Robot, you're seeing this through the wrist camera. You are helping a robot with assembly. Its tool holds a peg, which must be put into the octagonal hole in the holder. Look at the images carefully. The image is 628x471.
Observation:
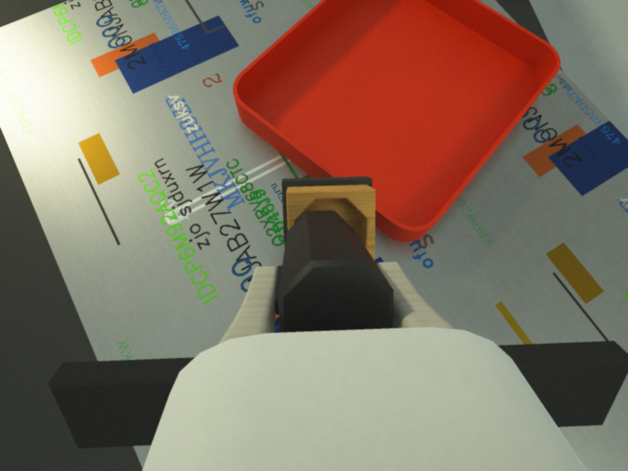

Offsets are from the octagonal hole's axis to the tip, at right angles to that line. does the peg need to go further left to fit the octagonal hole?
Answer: no

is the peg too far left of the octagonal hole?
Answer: yes

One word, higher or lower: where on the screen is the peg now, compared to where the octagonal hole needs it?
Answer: lower

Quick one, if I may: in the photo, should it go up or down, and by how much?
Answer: Up, 1.6 mm

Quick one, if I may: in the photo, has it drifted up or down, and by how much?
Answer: Down, 1.6 mm
